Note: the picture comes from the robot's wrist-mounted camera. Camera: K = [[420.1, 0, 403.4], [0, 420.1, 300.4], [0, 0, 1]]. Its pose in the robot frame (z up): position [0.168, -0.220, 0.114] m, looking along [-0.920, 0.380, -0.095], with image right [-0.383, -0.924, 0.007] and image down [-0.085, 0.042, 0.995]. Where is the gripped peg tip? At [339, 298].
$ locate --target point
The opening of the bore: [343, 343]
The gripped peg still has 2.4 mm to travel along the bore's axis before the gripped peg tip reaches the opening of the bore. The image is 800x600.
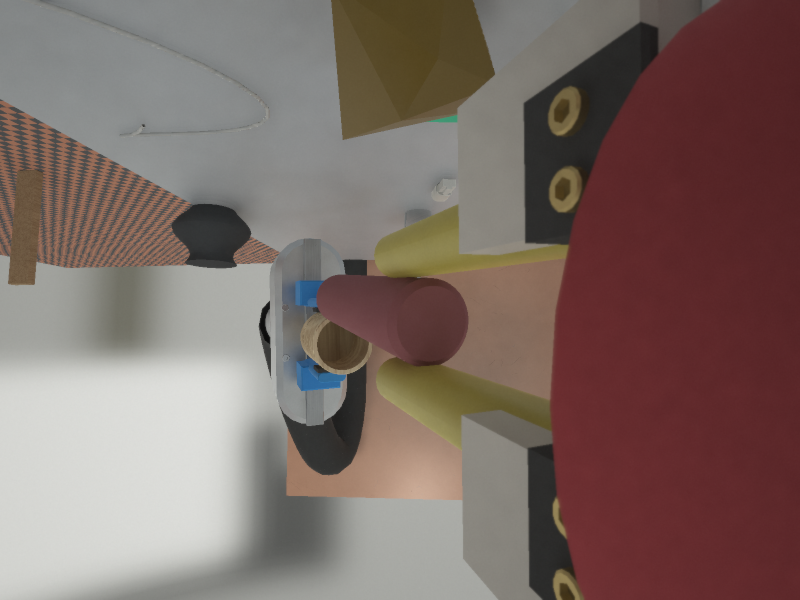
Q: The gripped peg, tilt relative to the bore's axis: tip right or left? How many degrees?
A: left, 0.4 degrees
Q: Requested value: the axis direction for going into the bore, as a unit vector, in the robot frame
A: [-0.72, 0.69, -0.09]
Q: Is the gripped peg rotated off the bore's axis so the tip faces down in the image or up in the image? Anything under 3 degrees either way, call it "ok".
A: up
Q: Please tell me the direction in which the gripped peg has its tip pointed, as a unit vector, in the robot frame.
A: [-0.71, 0.69, -0.16]
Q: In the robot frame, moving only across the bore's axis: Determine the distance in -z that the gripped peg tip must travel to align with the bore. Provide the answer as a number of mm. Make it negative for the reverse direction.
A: -22.5
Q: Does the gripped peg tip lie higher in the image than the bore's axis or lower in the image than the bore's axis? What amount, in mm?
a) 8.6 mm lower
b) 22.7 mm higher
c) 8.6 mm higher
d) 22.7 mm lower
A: b
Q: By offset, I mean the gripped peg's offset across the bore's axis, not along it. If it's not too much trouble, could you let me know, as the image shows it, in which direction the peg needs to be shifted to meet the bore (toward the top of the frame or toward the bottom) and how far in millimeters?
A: Toward the bottom of the frame, 22.7 mm
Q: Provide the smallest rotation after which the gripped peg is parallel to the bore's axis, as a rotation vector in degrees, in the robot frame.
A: [2, 3, 1]
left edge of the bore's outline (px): [317, 344]
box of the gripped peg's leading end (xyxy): [319, 278, 358, 318]
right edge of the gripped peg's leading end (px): [359, 298]
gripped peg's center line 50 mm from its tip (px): [369, 306]
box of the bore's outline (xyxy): [317, 317, 368, 370]
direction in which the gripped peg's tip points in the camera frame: [-0.37, -0.07, 0.93]
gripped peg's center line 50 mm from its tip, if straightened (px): [368, 298]
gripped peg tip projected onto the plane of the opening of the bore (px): [338, 298]
